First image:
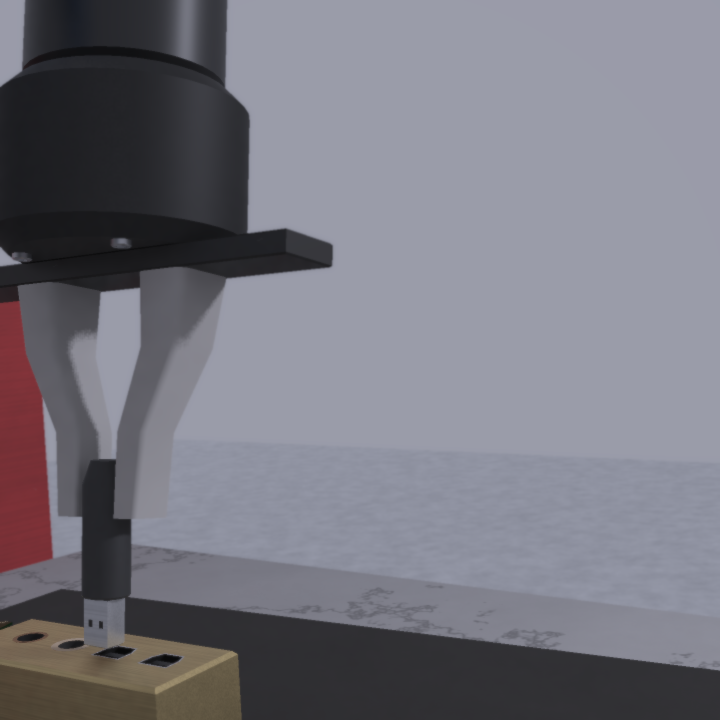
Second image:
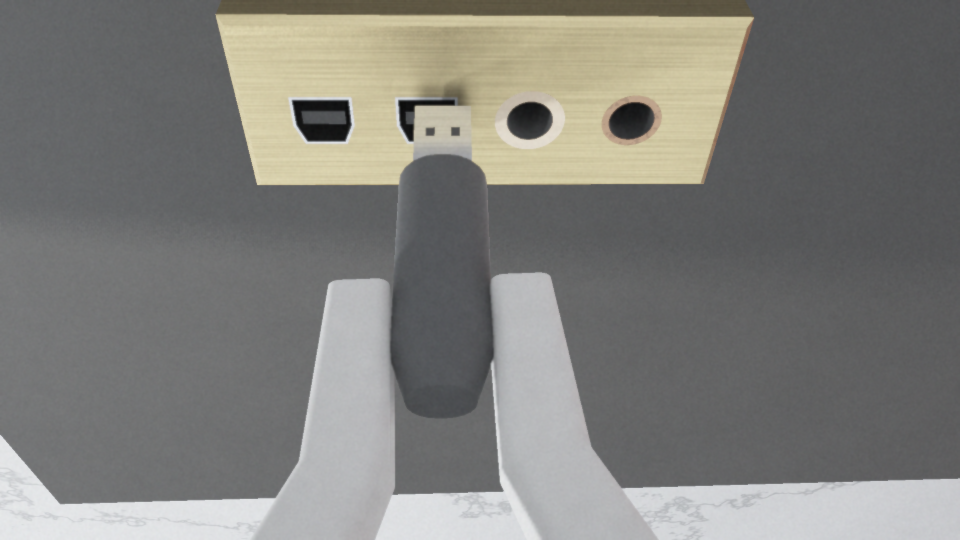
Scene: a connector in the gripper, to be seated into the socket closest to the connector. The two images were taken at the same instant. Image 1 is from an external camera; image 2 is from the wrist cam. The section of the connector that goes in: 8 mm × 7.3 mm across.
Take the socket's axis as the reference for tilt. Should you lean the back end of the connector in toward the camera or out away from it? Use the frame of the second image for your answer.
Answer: toward
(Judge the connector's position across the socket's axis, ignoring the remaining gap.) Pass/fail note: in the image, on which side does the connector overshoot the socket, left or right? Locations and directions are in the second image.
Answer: Right
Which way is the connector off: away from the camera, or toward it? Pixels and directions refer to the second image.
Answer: toward
